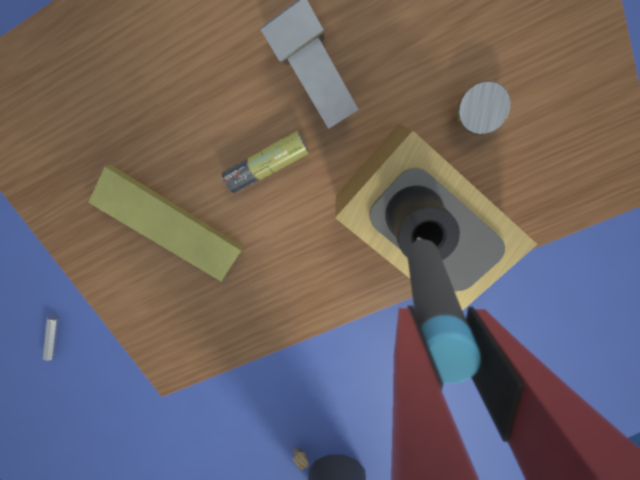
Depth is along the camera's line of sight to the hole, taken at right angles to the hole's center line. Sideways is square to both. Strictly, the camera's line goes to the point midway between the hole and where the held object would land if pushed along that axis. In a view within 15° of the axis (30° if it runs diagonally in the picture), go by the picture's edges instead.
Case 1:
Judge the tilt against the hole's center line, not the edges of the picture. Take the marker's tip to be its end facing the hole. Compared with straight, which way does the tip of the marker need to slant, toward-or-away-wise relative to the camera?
Toward the camera

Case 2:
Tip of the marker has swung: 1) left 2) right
2

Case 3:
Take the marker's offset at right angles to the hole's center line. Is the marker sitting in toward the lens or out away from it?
in

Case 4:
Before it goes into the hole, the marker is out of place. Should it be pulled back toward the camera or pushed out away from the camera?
Pushed out

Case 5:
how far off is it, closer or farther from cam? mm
closer, 3.3 mm

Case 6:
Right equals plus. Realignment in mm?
4.9 mm

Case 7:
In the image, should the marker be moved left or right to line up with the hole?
Right
